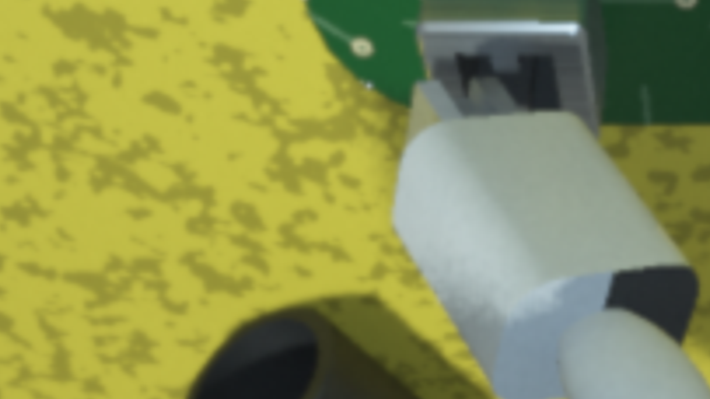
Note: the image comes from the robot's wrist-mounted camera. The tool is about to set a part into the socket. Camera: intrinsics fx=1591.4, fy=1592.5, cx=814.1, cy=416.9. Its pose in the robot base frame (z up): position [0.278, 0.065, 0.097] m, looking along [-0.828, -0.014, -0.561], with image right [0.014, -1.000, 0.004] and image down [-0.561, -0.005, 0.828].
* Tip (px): [448, 113]
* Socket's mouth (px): [510, 89]
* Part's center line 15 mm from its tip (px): [537, 244]
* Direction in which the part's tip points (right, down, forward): [-0.51, -0.68, 0.52]
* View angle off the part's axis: 42.5 degrees
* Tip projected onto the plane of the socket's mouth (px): [452, 92]
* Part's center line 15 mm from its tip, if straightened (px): [420, 276]
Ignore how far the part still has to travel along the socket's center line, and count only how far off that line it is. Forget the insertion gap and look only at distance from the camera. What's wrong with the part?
Too far from the camera.
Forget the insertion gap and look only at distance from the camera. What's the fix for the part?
Move it toward the camera.
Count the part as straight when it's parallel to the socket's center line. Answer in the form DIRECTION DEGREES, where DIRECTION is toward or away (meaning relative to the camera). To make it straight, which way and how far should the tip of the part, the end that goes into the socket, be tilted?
toward 12.5
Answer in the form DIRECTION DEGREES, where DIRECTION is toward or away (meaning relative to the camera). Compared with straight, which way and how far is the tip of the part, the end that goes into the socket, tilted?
away 12.5
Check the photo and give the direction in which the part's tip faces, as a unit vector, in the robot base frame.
[-0.06, 0.51, -0.86]
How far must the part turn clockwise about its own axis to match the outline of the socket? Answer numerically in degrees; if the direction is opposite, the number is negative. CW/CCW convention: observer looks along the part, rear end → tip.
-20.0
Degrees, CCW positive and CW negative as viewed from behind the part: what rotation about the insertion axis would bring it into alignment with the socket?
20.0°
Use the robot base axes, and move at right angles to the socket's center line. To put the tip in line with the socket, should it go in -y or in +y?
-y
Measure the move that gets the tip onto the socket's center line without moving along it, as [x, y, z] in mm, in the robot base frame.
[0.3, -4.3, 0.0]
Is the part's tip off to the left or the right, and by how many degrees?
The left, 28.5°
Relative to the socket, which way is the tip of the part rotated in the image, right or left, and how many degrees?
Left, 28.5 degrees
